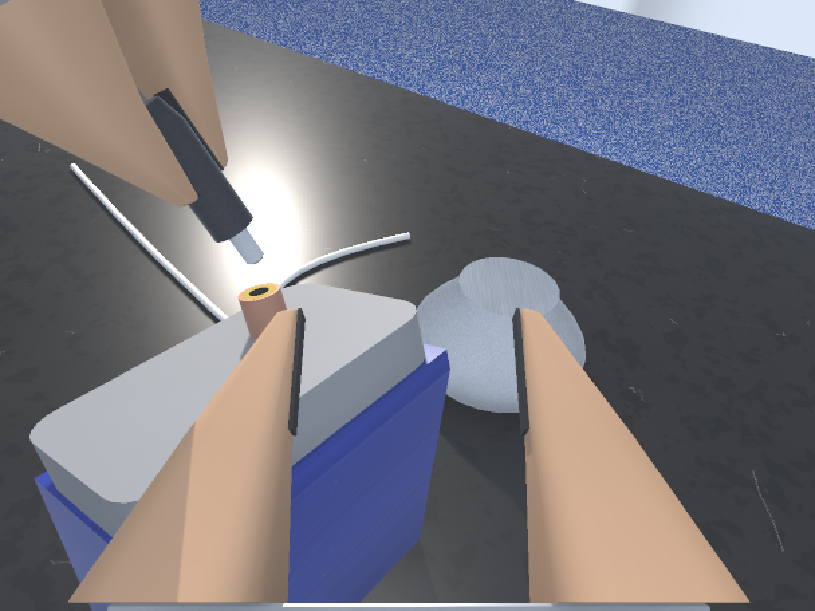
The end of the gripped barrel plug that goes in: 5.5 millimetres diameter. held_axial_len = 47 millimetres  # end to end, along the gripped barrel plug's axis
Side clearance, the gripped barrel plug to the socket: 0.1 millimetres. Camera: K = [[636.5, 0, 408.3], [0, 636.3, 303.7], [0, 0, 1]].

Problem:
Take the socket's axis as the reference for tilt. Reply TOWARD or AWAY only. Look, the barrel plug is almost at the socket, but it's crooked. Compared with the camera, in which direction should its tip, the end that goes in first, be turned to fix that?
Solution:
TOWARD
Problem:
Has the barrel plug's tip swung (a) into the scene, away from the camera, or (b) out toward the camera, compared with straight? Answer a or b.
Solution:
a
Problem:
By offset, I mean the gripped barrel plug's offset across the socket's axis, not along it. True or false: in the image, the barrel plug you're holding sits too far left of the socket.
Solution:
False
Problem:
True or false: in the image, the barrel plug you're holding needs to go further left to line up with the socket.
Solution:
True
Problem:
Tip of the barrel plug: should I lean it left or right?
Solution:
Left.
